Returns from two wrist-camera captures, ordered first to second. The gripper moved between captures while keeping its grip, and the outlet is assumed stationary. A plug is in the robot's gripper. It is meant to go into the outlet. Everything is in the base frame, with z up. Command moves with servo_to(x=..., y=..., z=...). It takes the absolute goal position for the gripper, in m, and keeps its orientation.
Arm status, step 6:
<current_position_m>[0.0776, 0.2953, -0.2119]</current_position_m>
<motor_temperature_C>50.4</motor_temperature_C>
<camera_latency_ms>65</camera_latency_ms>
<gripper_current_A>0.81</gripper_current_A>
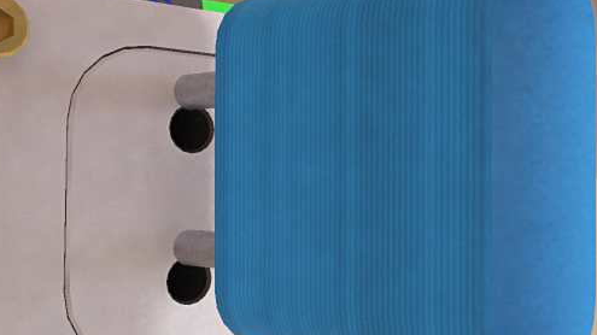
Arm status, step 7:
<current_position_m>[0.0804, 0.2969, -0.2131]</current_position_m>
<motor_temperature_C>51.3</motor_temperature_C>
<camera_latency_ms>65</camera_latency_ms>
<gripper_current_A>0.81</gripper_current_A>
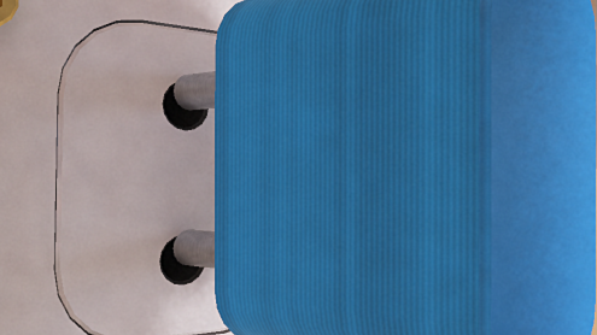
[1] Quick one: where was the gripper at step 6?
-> [0.0776, 0.2953, -0.2119]

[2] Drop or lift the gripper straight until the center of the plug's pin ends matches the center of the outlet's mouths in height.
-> servo_to(x=0.0804, y=0.2969, z=-0.2135)

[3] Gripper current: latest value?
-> 0.81 A
